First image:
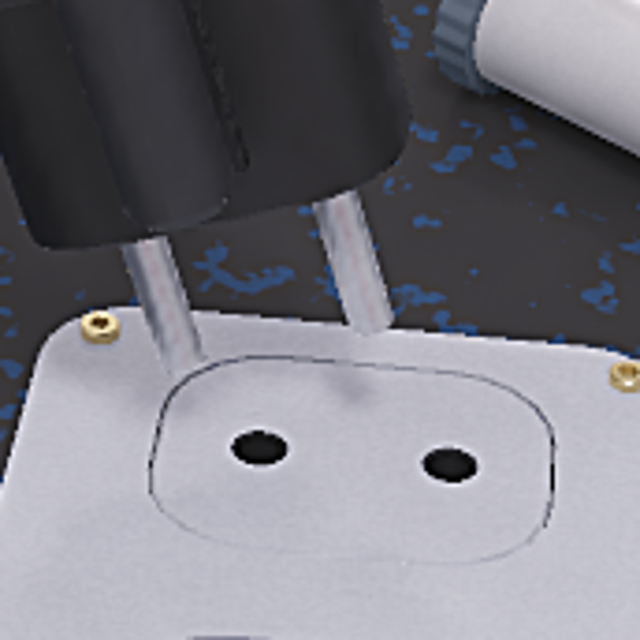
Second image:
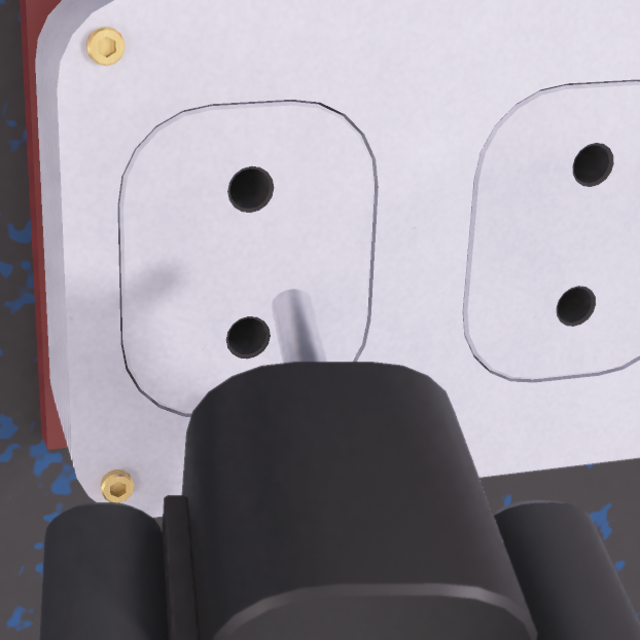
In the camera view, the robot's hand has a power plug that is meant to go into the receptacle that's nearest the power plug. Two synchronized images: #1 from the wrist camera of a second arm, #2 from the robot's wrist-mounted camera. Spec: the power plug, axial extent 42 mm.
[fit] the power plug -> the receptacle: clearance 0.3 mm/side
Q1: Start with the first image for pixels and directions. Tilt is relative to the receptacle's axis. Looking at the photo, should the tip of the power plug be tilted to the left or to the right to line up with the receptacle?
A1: To the left.

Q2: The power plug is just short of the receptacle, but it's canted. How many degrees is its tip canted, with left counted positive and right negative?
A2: -18°

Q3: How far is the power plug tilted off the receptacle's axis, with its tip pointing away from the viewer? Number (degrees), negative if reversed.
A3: -11

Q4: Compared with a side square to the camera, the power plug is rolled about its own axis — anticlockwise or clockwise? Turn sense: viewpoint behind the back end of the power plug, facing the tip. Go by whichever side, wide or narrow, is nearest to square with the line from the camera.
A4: clockwise

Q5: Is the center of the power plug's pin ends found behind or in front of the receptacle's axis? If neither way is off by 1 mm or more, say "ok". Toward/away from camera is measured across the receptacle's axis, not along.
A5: ok

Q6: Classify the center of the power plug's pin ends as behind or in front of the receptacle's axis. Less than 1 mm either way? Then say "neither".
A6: neither
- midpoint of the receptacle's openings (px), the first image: [355, 456]
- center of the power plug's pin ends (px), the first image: [279, 347]
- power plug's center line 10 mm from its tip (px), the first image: [249, 253]
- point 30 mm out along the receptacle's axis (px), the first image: [368, 198]
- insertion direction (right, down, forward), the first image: [-0.09, 0.75, 0.66]
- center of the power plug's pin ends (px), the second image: [281, 366]
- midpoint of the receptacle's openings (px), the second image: [249, 265]
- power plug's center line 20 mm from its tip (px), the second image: [310, 509]
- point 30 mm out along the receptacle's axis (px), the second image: [345, 366]
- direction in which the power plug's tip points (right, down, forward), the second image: [-0.01, -0.60, 0.80]
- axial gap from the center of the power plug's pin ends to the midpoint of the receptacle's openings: 12.3 mm
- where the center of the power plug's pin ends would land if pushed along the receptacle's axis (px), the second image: [248, 325]
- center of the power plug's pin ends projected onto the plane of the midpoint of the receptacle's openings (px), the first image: [276, 449]
